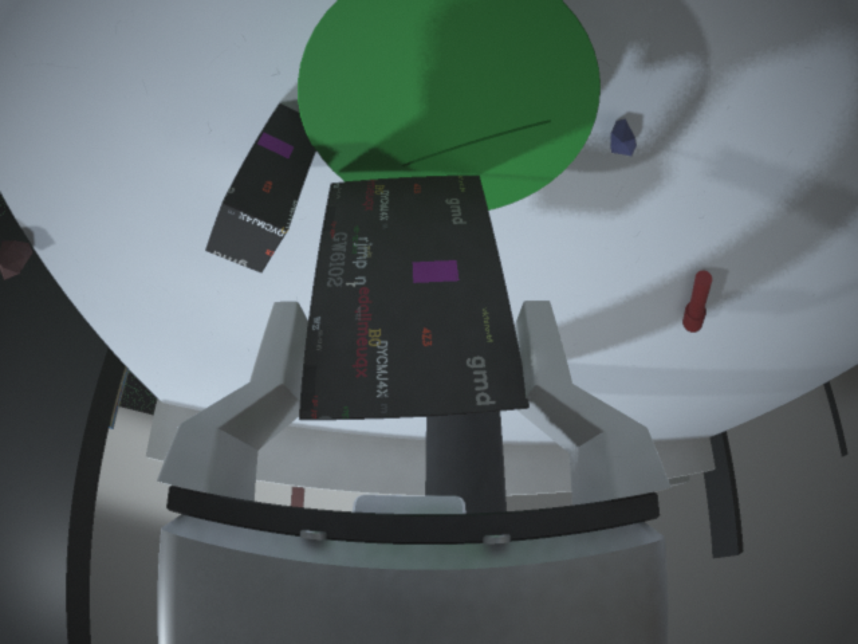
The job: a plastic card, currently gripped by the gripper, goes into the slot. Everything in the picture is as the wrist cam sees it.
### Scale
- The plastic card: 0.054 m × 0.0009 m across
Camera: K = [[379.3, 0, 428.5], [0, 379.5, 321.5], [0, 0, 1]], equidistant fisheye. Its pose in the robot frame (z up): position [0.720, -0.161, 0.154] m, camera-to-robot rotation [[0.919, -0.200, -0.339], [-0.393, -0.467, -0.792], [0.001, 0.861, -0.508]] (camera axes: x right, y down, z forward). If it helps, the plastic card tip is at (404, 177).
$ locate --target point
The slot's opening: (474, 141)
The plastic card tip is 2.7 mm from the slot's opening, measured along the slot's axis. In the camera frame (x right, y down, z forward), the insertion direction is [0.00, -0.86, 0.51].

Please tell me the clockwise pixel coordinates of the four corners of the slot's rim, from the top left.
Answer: (404, 163), (547, 120), (548, 123), (405, 166)
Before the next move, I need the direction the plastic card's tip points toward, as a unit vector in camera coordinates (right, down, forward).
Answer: [-0.06, -0.85, 0.52]
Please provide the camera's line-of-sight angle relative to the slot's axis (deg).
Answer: 33
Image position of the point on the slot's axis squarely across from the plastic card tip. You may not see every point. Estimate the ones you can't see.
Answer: (475, 145)
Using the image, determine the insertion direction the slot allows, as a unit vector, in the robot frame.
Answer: [0.00, 0.00, -1.00]
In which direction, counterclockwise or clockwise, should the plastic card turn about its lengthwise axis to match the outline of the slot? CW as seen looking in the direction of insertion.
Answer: Counterclockwise
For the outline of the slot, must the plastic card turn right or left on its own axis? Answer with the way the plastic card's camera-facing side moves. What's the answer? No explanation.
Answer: Left
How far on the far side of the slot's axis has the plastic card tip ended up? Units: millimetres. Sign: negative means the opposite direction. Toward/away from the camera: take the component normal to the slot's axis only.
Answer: 13
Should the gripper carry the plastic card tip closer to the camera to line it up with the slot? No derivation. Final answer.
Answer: Yes
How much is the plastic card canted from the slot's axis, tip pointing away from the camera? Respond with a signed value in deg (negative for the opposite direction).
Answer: 1
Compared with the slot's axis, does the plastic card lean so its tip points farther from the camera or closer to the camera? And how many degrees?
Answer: 1° farther
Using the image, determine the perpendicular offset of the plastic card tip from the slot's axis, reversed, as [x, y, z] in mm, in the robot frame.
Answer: [27.7, 3.5, 0.0]
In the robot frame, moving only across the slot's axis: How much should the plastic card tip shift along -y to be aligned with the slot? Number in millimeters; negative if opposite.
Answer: -3
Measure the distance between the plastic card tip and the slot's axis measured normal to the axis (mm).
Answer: 28
